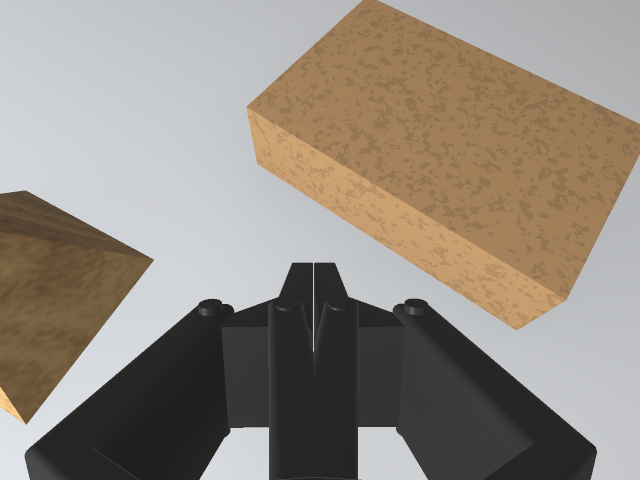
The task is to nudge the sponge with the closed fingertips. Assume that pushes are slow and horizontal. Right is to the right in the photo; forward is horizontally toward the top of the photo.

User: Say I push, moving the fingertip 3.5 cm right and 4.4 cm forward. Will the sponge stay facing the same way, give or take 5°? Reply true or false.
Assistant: true

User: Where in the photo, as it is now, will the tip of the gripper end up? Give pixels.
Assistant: (421, 170)

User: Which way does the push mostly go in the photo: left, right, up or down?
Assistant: up
